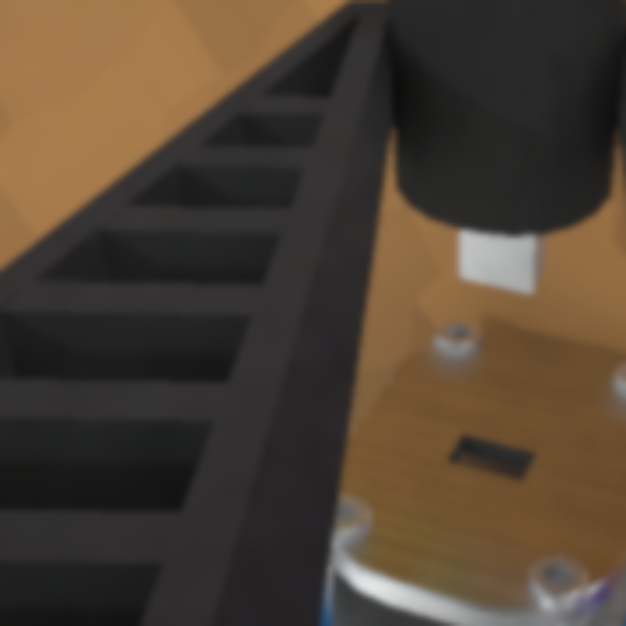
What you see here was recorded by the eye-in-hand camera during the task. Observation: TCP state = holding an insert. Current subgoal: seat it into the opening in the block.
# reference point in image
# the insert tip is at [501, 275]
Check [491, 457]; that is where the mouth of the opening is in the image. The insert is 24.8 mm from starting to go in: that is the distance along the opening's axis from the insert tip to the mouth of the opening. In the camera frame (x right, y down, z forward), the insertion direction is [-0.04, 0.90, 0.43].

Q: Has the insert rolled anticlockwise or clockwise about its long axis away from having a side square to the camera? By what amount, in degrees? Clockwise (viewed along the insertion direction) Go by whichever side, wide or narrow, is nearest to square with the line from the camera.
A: Clockwise, 18°
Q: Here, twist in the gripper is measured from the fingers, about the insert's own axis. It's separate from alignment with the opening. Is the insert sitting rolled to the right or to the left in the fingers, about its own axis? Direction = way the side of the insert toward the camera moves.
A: Left
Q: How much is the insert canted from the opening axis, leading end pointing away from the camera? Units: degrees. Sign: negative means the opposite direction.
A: 5
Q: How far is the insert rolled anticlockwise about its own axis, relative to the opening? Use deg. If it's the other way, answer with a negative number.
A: 0
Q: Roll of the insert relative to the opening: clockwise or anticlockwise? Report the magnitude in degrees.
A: 0°
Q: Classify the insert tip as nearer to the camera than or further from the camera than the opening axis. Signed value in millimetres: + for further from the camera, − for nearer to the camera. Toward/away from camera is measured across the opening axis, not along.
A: 0
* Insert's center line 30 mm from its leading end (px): [507, 21]
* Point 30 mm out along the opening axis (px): [501, 232]
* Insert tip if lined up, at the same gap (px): [499, 275]
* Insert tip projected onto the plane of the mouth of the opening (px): [494, 457]
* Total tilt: 5°
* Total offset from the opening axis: 0 mm
